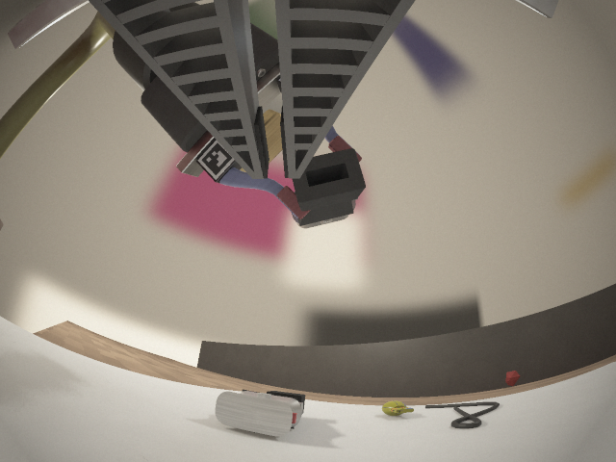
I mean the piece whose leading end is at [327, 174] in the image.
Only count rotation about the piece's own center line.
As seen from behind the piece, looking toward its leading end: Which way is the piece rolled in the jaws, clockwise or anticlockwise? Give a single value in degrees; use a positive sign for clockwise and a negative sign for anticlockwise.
-31
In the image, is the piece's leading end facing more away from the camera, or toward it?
Toward
